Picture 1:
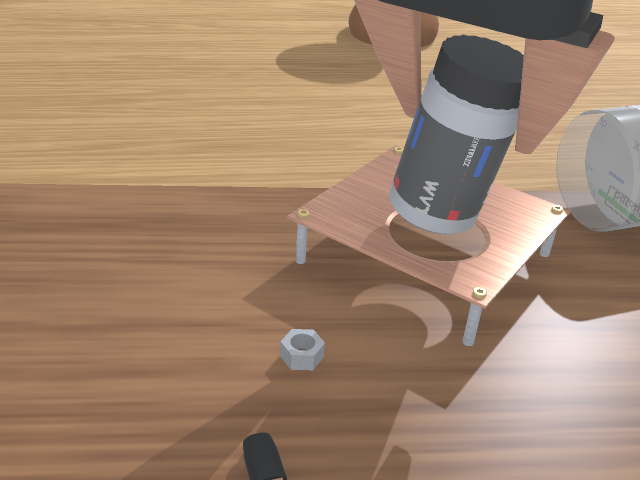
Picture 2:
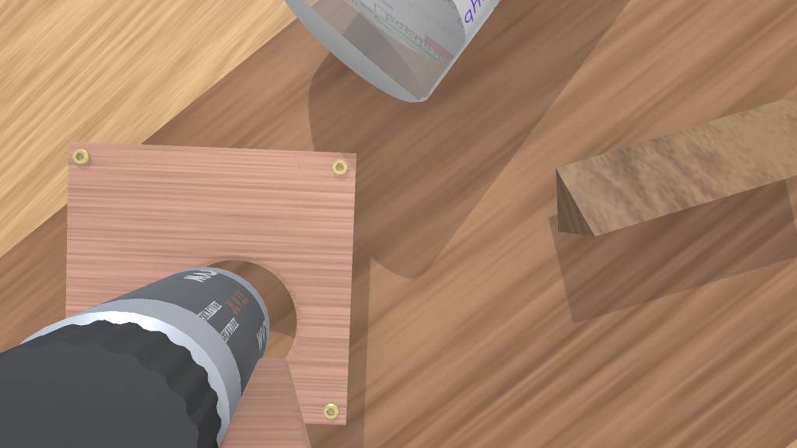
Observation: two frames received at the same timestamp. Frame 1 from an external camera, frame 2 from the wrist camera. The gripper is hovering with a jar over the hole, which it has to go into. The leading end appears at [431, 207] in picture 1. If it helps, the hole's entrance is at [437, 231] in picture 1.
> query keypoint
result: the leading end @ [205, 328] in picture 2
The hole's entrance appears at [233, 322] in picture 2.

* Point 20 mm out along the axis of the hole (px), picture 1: [444, 195]
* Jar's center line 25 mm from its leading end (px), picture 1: [448, 164]
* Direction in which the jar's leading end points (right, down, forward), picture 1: [-0.21, 0.76, 0.62]
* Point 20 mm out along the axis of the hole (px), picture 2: [209, 340]
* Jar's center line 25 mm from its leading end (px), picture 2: [180, 353]
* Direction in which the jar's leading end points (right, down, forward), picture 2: [-0.17, -0.02, 0.98]
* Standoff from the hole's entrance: 1.1 cm
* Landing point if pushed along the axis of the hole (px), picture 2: [219, 319]
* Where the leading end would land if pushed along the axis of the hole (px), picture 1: [428, 226]
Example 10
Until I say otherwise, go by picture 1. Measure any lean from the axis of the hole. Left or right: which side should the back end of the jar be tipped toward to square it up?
Left
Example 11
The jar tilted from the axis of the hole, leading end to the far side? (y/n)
Yes
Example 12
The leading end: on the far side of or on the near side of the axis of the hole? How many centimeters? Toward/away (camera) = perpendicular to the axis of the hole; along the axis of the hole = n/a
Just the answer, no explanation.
0.3 cm to the far side
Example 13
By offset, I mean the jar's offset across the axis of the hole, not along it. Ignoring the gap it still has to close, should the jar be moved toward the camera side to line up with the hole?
Yes
